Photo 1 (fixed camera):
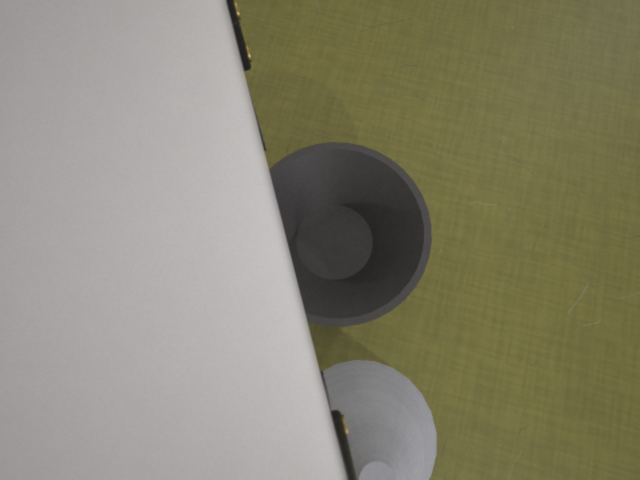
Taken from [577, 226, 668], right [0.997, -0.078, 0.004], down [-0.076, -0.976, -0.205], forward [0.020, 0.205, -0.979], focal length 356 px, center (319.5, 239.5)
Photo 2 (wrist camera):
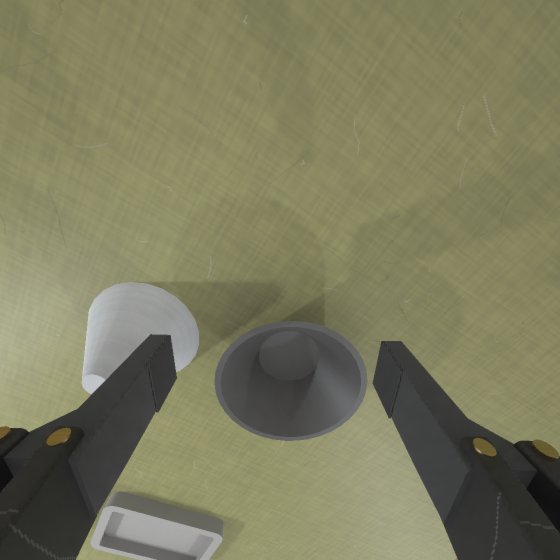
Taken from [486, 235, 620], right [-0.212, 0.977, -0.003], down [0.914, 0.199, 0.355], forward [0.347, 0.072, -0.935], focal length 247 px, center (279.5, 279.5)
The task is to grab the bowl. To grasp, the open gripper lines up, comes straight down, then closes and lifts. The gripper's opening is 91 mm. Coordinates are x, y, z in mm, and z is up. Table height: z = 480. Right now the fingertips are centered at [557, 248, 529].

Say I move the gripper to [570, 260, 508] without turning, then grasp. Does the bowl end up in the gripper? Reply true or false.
true
